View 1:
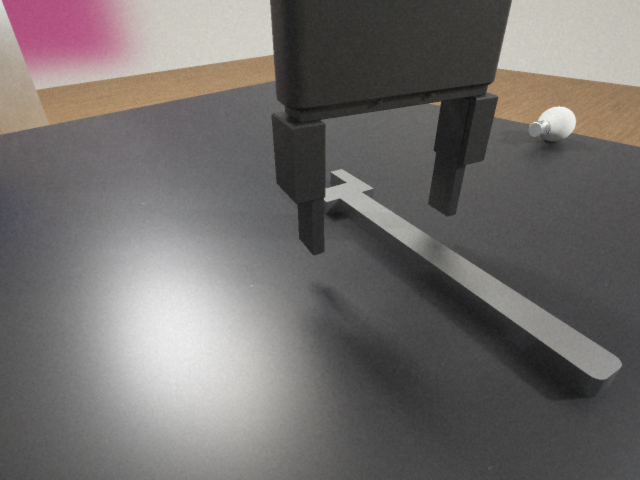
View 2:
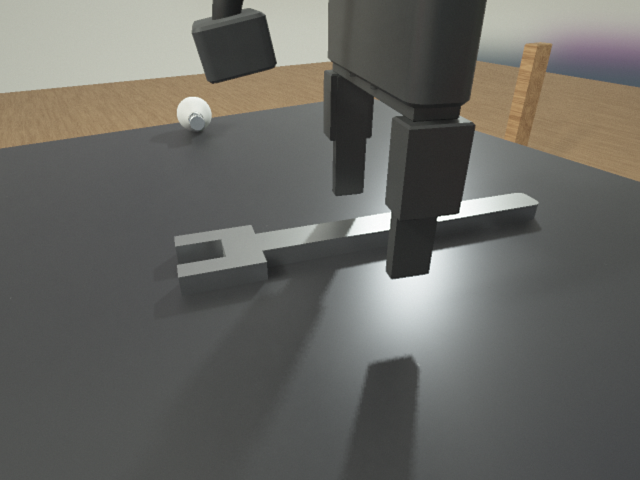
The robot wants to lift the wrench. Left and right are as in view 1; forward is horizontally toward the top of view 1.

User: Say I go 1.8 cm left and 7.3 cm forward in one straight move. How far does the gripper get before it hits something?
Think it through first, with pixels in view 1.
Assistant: Path of the gripper's tip: (380, 227) to (347, 182)
Height above the table: 2.3 cm to 2.3 cm
Nothing is in the way.
Answer: All the way
